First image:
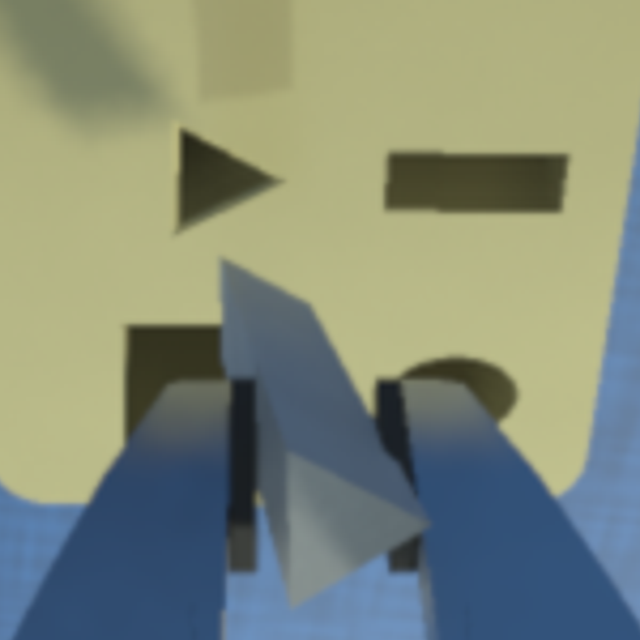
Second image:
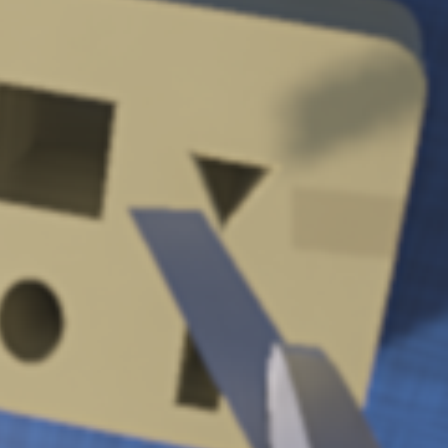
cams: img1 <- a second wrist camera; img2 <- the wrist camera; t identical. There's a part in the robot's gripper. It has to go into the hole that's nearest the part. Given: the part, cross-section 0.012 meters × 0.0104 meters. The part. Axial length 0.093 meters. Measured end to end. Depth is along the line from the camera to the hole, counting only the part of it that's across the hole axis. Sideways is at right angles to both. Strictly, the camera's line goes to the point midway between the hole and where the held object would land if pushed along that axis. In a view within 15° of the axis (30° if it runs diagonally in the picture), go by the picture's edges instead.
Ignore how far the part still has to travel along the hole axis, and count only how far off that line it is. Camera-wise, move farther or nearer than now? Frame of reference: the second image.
Nearer

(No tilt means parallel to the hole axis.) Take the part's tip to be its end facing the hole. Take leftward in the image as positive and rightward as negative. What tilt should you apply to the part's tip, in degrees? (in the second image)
-22°

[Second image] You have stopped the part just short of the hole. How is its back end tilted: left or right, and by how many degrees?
Right, 22°

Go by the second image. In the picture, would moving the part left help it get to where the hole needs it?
No

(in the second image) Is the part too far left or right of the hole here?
left
